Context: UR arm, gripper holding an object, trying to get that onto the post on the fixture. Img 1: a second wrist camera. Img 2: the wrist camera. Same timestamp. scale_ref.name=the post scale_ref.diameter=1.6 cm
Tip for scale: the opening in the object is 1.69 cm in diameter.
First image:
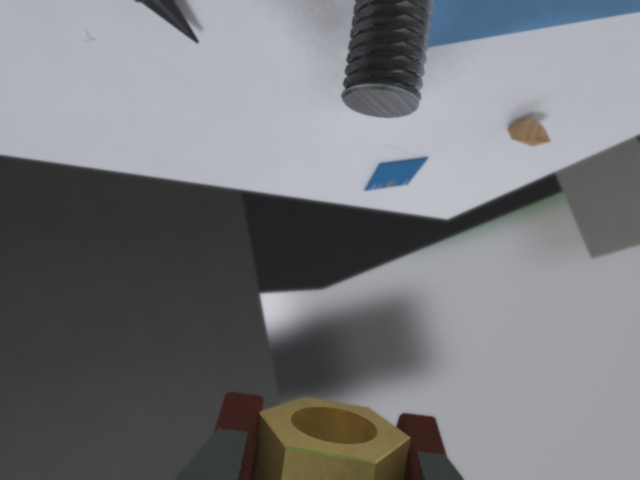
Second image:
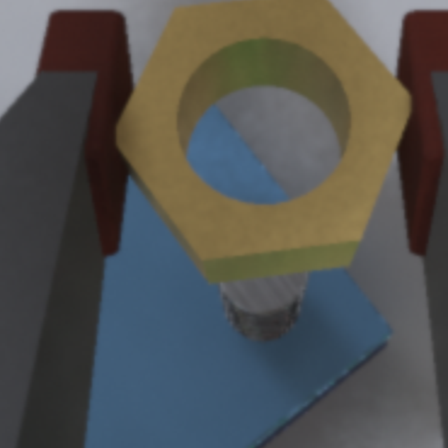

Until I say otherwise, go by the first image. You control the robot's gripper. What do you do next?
It's lined up and straight, so push it straight on.
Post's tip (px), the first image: (379, 104)
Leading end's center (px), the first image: (334, 423)
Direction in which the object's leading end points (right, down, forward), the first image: [0.14, -0.99, 0.05]
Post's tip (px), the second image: (262, 267)
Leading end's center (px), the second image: (263, 158)
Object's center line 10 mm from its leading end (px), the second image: (263, 130)
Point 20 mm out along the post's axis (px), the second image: (262, 242)
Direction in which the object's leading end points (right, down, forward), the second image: [0.00, 0.34, 0.94]
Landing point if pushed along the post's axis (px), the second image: (264, 266)
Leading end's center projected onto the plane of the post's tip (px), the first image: (378, 104)
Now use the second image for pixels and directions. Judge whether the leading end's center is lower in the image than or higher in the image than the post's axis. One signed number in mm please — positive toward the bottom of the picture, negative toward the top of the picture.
-0.1
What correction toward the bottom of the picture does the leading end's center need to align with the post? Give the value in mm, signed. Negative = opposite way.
0.1
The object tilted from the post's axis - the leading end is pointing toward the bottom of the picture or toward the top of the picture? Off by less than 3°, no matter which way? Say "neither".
neither
